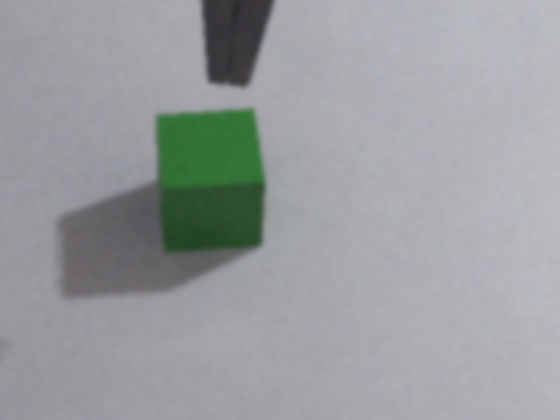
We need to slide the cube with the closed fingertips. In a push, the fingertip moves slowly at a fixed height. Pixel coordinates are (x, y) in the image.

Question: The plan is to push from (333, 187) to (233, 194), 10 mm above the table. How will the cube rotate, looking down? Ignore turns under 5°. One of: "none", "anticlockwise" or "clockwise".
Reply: none
